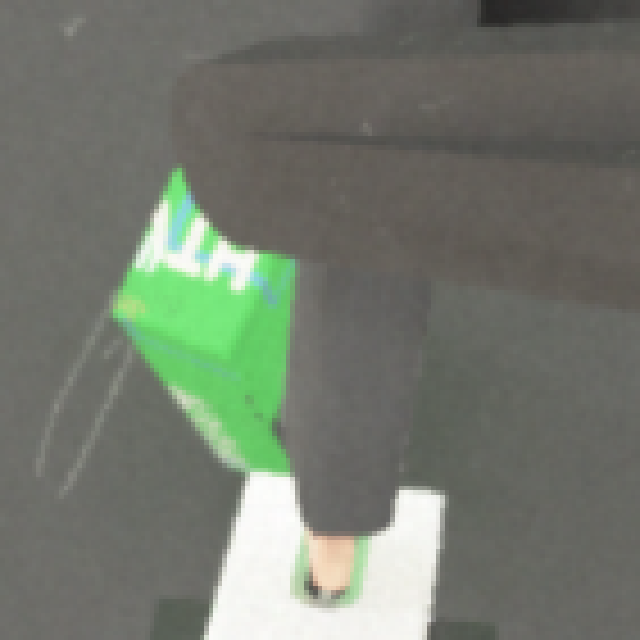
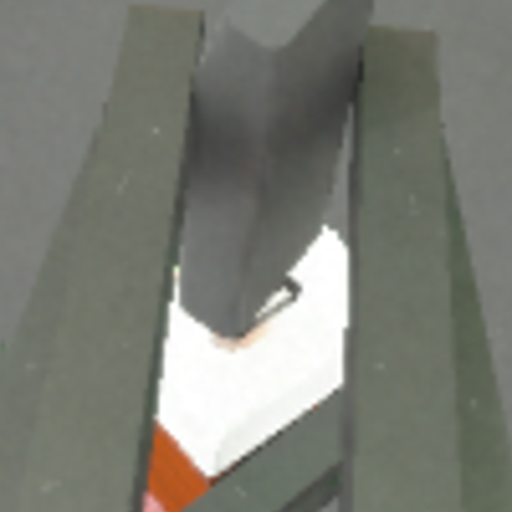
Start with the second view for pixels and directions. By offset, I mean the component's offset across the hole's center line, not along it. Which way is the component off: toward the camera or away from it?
Toward the camera, 0.8 mm.
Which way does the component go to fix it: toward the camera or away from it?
Away from the camera, 0.8 mm.
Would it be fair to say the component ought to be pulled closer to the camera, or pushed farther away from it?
pushed
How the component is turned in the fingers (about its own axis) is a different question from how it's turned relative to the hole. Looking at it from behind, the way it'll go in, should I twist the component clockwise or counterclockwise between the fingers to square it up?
counterclockwise
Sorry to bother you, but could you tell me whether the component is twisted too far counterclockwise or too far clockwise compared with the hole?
Counterclockwise
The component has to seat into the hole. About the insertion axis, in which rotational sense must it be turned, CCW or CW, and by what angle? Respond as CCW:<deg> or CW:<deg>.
CW:15
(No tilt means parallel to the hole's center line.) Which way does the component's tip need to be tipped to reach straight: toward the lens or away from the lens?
Toward the lens, by 6°.
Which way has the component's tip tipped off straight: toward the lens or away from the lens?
Away from the lens, by 6°.
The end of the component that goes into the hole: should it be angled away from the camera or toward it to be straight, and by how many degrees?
Toward the camera, 6°
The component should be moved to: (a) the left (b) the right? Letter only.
b
